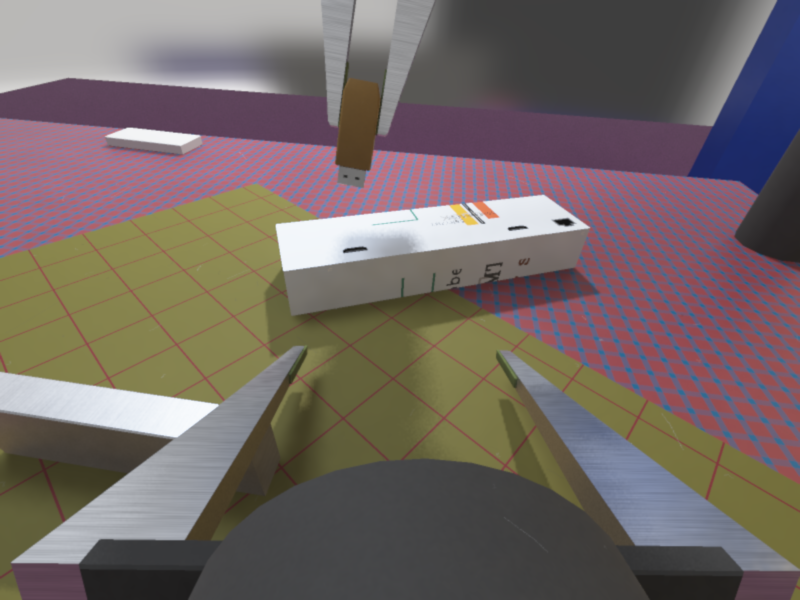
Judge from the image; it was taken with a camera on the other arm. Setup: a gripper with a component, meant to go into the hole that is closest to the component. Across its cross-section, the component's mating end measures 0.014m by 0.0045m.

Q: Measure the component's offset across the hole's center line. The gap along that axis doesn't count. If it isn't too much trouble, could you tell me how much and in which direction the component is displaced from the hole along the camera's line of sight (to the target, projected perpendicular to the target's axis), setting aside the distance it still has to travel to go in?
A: 3.7 mm away from the camera

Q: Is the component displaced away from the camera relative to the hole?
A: Yes

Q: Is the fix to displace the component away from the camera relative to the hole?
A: No

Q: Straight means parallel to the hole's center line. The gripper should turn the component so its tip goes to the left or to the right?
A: So the tip goes to the right.

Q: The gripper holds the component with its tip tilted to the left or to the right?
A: The tip is tilted to the left.

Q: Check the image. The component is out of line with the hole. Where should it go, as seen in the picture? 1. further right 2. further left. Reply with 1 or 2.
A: 1

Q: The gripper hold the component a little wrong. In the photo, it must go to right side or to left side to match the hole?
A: Right side

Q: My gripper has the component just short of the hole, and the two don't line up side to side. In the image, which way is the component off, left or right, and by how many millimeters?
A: Left, 0.9 mm

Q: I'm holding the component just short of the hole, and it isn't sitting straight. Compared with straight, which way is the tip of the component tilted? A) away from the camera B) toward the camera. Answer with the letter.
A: B
